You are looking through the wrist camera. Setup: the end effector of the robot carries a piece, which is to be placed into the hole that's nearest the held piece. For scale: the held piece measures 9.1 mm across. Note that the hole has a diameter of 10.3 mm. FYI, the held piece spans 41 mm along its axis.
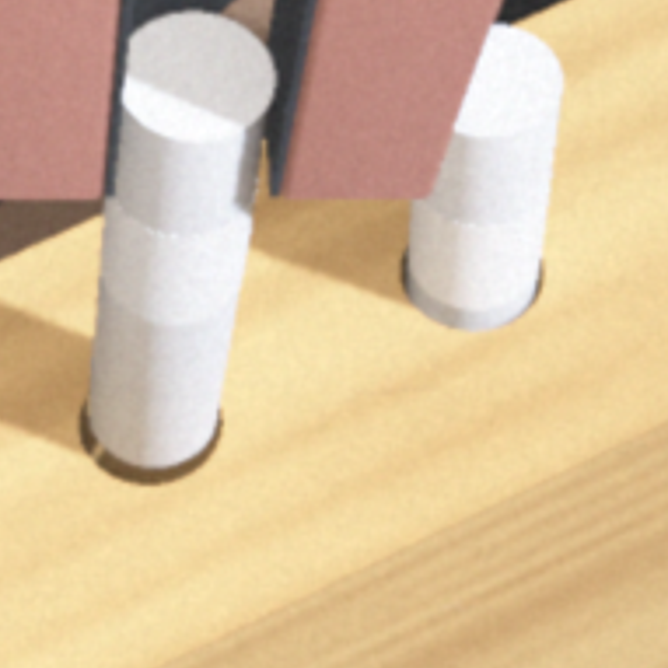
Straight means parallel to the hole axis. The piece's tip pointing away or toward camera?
away
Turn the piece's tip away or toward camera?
toward
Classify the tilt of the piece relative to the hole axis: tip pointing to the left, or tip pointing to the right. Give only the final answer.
Left
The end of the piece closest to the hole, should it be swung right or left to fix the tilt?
It should be swung right.
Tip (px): (151, 416)
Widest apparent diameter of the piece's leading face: 116 px
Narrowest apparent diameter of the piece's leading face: 100 px
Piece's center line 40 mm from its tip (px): (194, 82)
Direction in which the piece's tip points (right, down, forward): [0.02, 0.48, 0.88]
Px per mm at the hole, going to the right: 14.2
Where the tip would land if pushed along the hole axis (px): (151, 420)
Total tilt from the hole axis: 6.5°
